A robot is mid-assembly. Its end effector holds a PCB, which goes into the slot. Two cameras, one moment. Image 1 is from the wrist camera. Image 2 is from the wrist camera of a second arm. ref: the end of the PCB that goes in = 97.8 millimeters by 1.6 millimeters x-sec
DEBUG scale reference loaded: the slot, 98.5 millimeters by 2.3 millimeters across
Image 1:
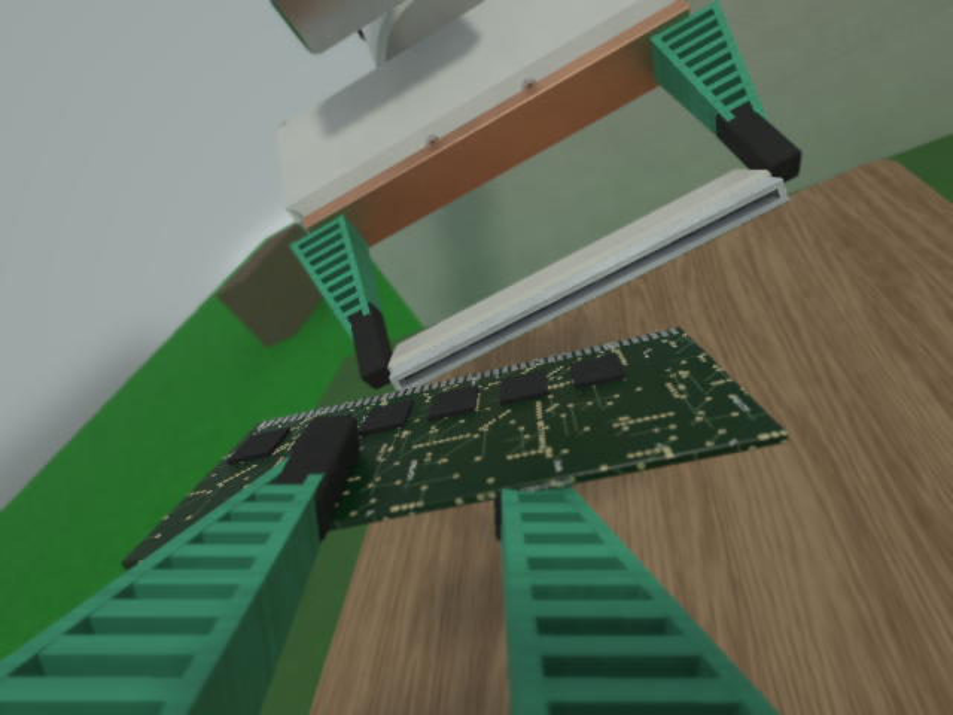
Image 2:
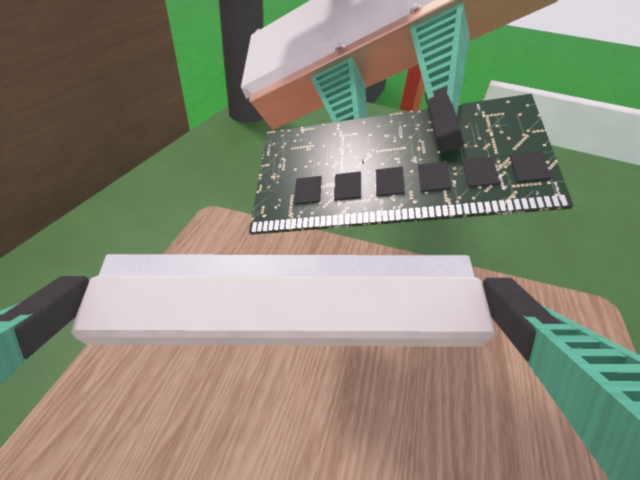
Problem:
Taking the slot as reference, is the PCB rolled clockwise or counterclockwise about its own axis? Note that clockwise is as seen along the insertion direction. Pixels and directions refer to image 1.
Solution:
clockwise

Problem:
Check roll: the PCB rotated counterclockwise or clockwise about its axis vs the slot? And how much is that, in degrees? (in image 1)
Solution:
clockwise, 13°

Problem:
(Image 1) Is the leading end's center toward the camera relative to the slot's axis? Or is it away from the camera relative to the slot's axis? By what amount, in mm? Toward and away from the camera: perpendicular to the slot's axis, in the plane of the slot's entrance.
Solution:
away, 8.8 mm

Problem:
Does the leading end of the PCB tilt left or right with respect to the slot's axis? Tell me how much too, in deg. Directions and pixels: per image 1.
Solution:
right, 3°

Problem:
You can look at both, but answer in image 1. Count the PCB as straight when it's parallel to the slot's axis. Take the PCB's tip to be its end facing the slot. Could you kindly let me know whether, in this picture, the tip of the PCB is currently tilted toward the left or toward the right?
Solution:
The tip is tilted toward the right.

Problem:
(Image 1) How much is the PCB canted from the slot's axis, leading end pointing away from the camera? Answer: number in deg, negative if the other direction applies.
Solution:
+1

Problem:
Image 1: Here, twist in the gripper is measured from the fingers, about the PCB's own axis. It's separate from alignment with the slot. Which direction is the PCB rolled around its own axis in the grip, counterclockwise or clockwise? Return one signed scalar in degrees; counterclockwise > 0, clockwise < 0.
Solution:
+15
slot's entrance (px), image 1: x=578, y=294
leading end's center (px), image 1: x=458, y=380
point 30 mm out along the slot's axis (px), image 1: x=605, y=332
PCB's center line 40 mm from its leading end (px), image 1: x=433, y=475
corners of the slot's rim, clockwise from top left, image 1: x=404, y=377, x=769, y=192, x=772, y=202, x=408, y=385
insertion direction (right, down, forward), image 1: [0.00, -0.34, 0.94]
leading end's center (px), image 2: x=395, y=222
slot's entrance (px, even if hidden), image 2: x=288, y=259
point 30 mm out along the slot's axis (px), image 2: x=292, y=181
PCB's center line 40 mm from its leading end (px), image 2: x=390, y=131
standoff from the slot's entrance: 14.2 mm
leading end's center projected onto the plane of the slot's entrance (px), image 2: x=401, y=261
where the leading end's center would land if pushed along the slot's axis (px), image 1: x=460, y=358
